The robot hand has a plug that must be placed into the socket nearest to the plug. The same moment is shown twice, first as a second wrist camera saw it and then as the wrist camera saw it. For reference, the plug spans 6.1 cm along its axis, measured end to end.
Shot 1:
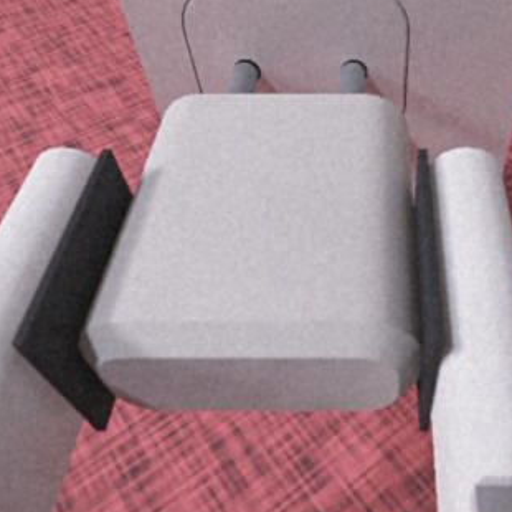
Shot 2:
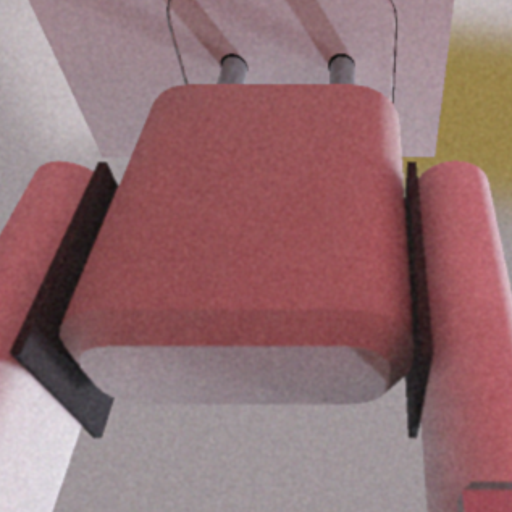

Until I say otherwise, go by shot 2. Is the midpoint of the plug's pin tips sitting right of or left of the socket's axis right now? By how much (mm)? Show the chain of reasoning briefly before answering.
Leading end at [289, 67], socket at [287, 66]
Gap along the axis ≈ 0.2 mm
Pushed straight in, it lands at [289, 66]
Its miss has a component of 1.4 px right
Scale that way ≈ 5.77 px/mm
Offset = 1.4 / 5.77 = 0.2 mm
Answer: right, 0.2 mm

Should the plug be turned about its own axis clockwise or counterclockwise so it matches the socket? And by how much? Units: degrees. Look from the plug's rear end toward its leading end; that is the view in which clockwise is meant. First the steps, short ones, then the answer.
Across its leading end, its midline runs from [223, 67] to [354, 67]
Matched to the socket, that would run from [223, 67] to [354, 67]
So it's rolled about 0°
Answer: 0 deg

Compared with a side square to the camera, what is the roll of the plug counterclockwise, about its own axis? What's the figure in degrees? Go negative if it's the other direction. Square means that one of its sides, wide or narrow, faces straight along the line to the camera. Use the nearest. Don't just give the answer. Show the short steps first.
Across its leading end, its midline runs from [223, 67] to [354, 67]
Square to the camera, that would run from [222, 51] to [352, 81]
So it's rolled about 14° counterclockwise
Answer: 14

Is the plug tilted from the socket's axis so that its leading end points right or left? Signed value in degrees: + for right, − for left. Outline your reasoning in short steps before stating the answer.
Leading end at [289, 67]
50 mm back along its center line: [252, 295]
If it were straight, that would be at [254, 294]
The difference has a component of 2.1 px left
At about 8.54 px/mm, that's 2.1 / 8.54 = 0.2 mm
Its rear end leans asin(0.2 / 50) = 0° that way
Answer: 0
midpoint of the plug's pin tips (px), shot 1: [299, 71]
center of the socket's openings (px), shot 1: [300, 71]
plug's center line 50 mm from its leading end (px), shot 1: [265, 304]
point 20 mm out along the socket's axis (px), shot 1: [289, 144]
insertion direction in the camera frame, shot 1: [0.01, -0.78, 0.62]
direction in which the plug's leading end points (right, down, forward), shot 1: [0.00, -0.78, 0.63]
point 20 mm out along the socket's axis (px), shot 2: [277, 136]
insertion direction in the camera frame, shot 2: [-0.01, -0.78, 0.63]
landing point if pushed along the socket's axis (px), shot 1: [299, 71]
